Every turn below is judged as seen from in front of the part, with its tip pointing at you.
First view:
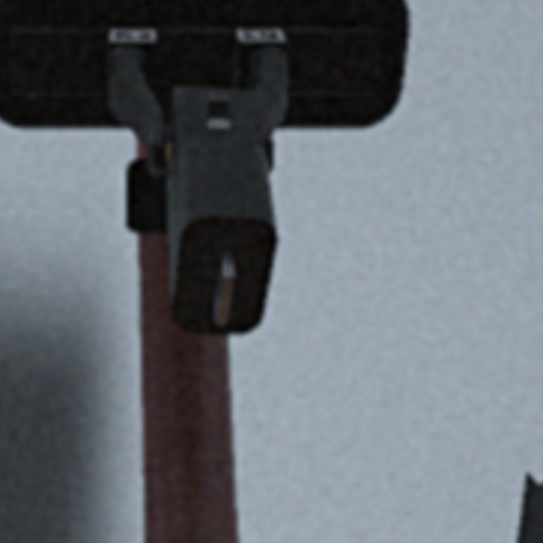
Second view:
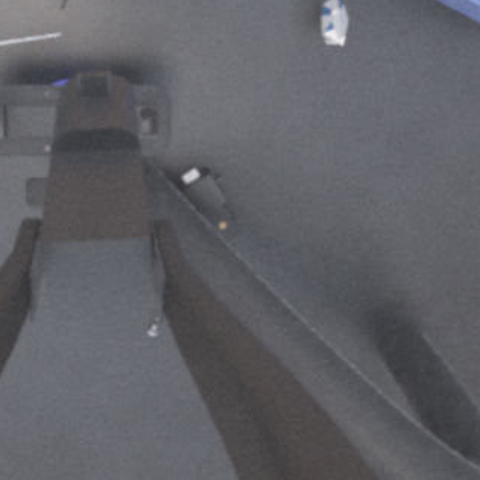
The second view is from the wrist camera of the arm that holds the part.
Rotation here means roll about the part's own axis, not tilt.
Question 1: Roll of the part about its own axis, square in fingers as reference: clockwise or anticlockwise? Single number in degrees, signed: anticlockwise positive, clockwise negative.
-4
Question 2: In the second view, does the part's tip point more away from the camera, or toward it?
Away
